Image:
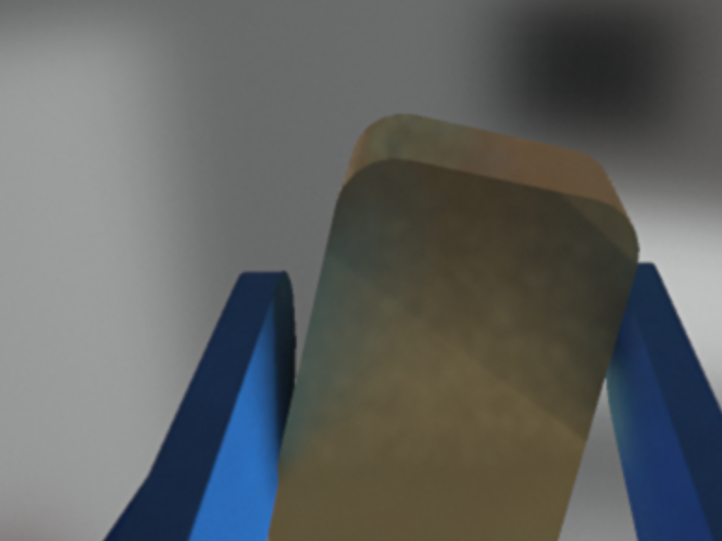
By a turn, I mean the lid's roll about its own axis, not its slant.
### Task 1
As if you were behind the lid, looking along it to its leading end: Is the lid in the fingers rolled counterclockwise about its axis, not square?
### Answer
No

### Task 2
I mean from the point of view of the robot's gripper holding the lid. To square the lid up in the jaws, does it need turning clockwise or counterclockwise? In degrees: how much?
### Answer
13.5° counterclockwise

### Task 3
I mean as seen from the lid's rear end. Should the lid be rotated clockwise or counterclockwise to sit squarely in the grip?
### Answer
Counterclockwise
